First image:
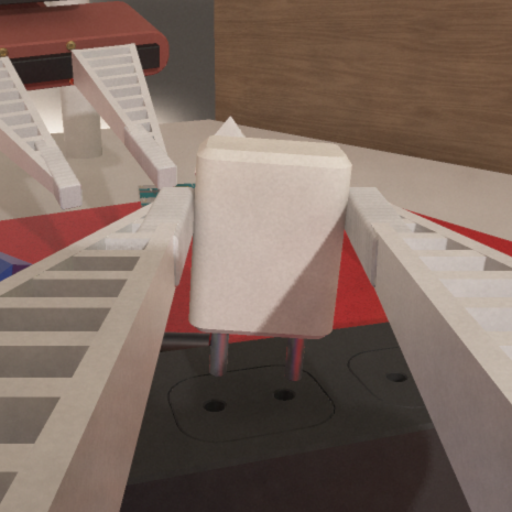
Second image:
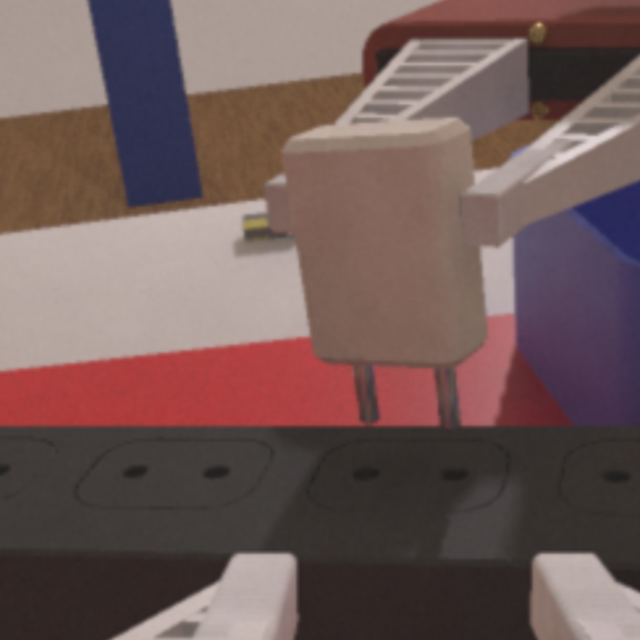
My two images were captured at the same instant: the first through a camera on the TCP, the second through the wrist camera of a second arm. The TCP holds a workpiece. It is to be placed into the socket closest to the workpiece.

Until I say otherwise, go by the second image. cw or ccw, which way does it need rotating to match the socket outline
ccw

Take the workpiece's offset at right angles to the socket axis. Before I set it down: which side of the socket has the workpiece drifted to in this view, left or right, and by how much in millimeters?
Right, 0.9 millimeters

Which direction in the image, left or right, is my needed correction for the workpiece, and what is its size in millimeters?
Left, 0.9 mm

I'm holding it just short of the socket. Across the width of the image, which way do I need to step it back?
To the left.

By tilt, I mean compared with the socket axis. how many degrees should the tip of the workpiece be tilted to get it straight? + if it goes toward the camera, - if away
-4°

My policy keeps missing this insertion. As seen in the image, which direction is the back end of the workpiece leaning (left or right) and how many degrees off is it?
Left, 2 degrees

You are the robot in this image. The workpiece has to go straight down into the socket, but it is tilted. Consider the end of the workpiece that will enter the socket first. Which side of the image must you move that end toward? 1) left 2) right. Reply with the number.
1

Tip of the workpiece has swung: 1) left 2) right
2

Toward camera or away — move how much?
4.4 mm toward the camera.

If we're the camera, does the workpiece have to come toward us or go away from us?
toward us

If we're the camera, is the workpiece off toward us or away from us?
away from us
